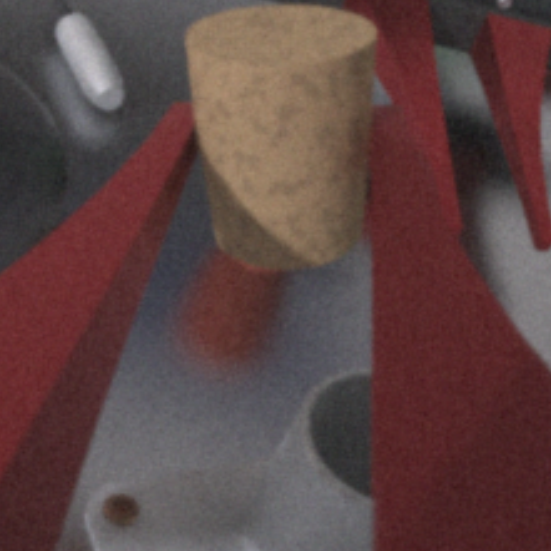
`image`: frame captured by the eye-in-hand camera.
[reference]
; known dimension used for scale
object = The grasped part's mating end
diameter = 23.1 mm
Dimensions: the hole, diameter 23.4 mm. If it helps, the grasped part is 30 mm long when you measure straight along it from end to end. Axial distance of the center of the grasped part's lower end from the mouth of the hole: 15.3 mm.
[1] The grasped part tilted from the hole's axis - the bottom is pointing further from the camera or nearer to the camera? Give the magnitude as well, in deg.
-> nearer, 1°
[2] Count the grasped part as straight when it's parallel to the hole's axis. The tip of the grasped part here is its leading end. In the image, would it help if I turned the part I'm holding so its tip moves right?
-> No
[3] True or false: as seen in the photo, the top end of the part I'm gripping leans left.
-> True
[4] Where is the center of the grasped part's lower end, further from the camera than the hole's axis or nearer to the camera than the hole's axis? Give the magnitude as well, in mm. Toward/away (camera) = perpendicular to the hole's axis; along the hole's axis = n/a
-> further, 14.0 mm
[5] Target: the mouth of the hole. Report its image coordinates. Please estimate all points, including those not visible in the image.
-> [392, 437]
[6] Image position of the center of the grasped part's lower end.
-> [288, 228]
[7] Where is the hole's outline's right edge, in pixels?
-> [469, 468]
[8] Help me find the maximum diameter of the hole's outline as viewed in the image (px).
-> 169 px
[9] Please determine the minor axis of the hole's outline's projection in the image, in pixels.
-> 122 px
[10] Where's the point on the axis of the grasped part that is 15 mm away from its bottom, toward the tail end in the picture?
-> [284, 134]
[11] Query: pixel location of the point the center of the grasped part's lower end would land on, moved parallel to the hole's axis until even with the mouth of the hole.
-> [259, 300]
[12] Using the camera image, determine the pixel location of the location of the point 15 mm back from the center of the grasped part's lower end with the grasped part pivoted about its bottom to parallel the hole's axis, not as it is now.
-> [321, 146]
